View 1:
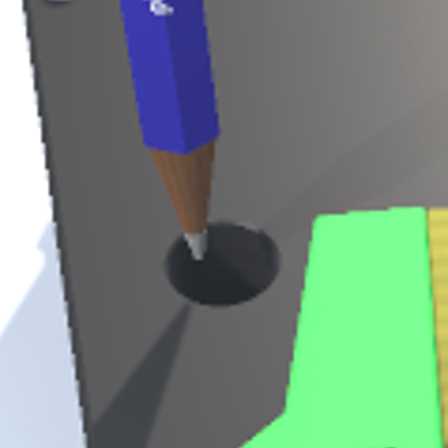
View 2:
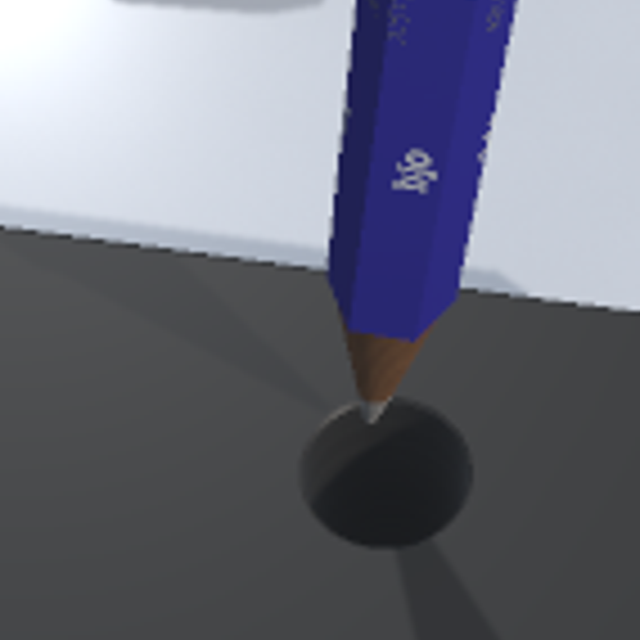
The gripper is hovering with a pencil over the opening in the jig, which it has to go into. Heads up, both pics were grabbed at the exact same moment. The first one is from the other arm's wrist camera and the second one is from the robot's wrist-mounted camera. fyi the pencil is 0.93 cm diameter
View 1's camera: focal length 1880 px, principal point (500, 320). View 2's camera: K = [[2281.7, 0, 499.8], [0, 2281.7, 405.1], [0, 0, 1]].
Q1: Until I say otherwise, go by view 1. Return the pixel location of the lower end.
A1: (199, 257)

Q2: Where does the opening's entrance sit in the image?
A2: (222, 262)

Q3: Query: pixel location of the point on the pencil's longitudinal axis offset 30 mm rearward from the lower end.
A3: (167, 43)

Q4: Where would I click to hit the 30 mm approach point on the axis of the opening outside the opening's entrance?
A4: (201, 69)

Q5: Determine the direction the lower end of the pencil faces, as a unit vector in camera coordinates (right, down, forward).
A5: [0.00, 0.71, 0.70]

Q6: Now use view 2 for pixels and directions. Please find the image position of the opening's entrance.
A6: (386, 471)

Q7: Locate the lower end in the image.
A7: (370, 418)

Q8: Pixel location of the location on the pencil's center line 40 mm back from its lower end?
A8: (419, 106)

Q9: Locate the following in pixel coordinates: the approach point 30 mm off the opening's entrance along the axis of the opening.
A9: (380, 260)

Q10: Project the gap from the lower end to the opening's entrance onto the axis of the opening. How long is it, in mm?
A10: 3.3 mm

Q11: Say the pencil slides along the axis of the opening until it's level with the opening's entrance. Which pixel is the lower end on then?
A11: (371, 438)

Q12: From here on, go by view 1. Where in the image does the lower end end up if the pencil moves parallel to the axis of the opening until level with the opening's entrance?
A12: (201, 276)

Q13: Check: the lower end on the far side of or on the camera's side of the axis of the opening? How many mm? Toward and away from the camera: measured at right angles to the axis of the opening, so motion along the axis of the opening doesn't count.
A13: Camera's side, 1.8 mm

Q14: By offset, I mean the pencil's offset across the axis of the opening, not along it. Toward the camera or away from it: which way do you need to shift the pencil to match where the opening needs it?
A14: Away

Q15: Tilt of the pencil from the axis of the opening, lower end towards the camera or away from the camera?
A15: Towards

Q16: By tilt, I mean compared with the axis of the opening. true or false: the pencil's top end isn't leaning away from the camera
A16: false

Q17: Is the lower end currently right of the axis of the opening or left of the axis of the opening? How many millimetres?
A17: Left, 2.6 mm

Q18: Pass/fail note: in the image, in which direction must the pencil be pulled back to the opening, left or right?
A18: Right

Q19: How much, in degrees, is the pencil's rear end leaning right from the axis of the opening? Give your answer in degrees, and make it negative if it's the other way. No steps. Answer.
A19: -1

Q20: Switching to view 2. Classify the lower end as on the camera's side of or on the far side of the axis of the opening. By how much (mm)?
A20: Far side, 3.0 mm

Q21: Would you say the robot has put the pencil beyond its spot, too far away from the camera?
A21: Yes
